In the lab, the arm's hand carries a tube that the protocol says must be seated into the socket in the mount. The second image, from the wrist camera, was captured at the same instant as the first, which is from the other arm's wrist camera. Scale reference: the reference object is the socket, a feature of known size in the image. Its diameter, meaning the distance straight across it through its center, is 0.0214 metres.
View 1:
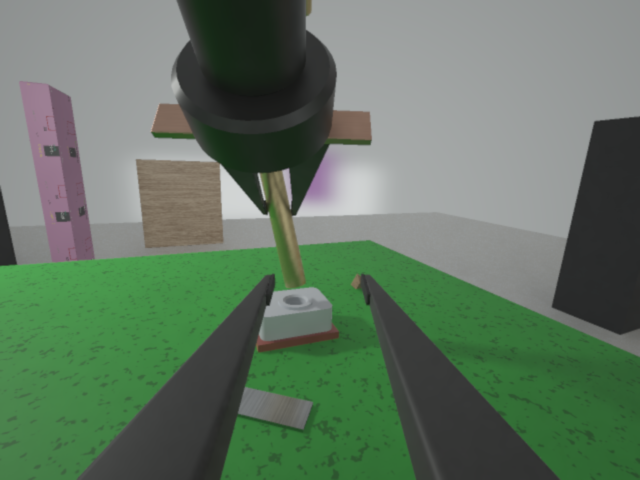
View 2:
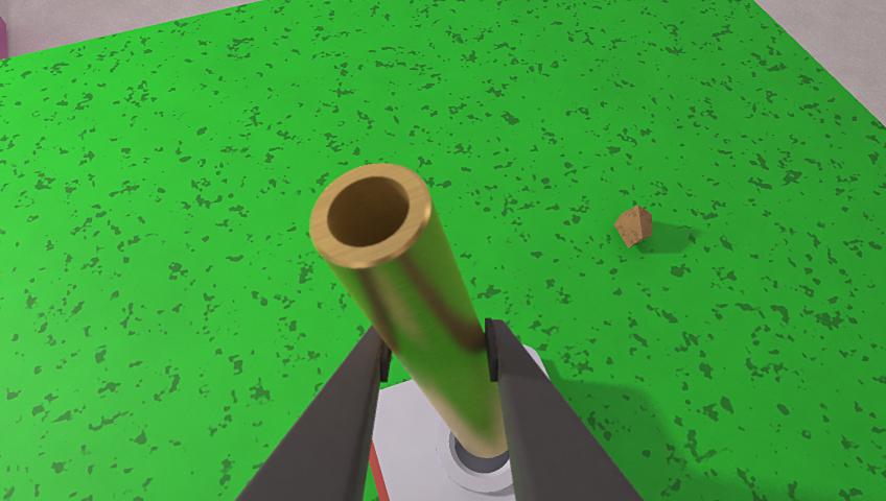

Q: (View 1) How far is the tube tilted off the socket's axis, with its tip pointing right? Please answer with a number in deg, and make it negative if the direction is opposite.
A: 12.5
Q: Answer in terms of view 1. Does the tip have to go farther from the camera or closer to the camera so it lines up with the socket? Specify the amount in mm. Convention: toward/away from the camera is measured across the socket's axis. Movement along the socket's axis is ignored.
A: closer, 0.9 mm
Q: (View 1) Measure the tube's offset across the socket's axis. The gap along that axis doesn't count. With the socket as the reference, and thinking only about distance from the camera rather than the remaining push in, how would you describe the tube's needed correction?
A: Closer to the camera
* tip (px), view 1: (295, 283)
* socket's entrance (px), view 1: (295, 299)
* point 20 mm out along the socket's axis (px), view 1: (295, 281)
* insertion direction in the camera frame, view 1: [-0.03, 0.97, 0.24]
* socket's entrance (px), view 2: (483, 441)
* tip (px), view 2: (486, 426)
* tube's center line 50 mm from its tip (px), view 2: (459, 375)
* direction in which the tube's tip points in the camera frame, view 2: [0.21, 0.52, 0.83]
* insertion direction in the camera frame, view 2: [-0.01, 0.53, 0.85]
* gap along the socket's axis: 16.8 mm
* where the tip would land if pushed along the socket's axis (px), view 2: (483, 439)
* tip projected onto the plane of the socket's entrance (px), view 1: (295, 299)
